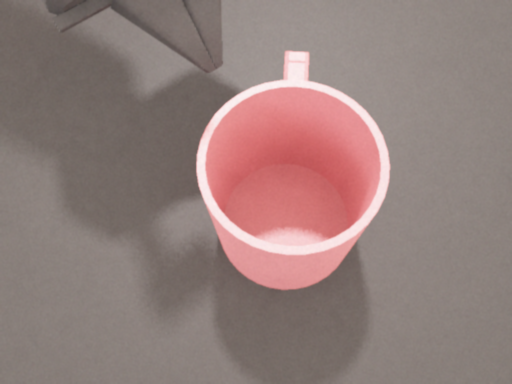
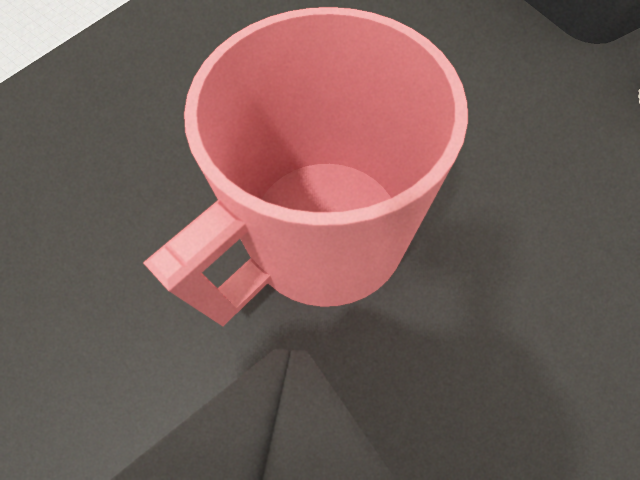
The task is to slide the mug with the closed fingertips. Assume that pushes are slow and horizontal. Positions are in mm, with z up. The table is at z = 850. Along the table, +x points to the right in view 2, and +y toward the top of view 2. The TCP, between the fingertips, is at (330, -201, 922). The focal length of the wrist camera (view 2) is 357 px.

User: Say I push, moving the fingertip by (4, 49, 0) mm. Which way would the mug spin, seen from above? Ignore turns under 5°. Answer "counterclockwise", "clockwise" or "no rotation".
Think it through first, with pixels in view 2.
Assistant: The push goes from (291, 356) to (310, 193).
In view 2, it goes mostly up.
The center of mass is at (316, 199). Projected to the push's height, it's at (313, 148).
The push's line passes through the center of mass.
Pushing up, through the center of mass, slides it with almost no turn.
Answer: no rotation
